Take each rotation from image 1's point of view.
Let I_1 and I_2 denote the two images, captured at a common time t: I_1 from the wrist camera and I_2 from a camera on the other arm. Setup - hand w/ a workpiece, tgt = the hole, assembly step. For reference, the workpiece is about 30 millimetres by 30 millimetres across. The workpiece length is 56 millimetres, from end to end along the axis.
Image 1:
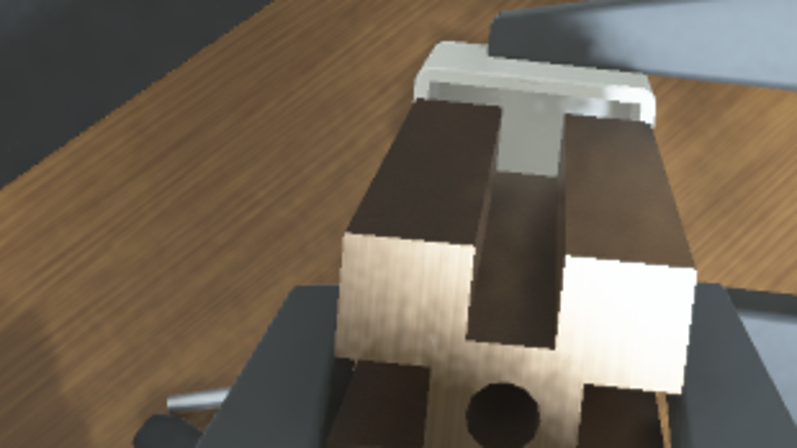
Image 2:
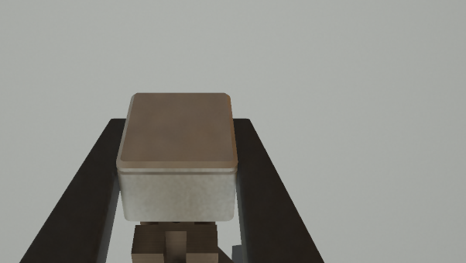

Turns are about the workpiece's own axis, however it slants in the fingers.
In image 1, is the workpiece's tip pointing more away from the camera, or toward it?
Away
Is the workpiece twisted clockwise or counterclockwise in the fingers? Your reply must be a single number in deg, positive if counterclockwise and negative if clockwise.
-7
